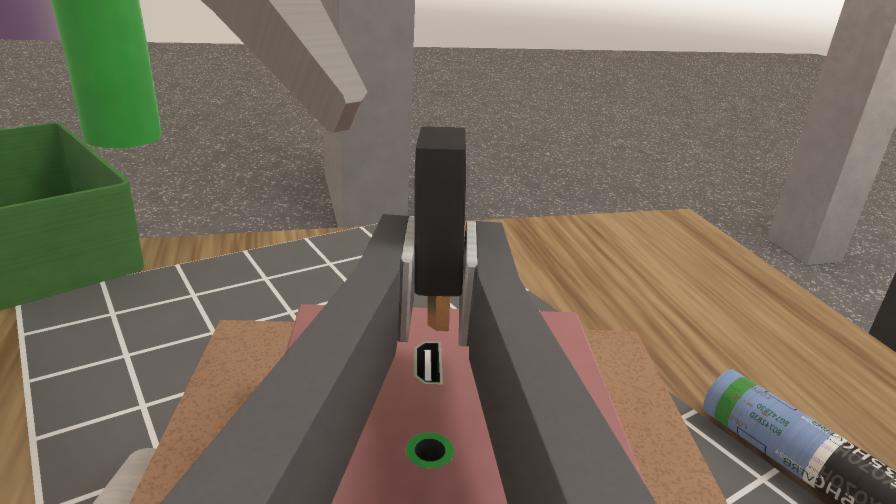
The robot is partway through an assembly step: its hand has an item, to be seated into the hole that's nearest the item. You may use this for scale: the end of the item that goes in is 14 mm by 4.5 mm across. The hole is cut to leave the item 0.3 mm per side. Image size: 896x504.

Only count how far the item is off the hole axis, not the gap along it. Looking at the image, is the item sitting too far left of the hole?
No
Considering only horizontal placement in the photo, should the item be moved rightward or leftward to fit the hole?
It should be moved leftward.
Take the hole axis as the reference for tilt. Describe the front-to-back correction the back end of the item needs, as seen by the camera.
Leaning toward the camera
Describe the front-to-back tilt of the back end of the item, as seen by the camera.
Leaning away from the camera
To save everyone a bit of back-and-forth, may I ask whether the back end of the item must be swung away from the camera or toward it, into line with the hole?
Toward
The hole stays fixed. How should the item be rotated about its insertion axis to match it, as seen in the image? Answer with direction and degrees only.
counterclockwise 4 degrees
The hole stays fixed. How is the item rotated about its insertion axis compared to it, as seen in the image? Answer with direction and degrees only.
clockwise 4 degrees
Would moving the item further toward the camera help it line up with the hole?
No
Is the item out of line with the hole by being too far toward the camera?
Yes
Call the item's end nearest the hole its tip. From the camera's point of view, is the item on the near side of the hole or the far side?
The near side.
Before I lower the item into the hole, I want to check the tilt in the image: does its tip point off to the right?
Yes
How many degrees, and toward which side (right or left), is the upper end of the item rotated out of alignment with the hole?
2° to the left
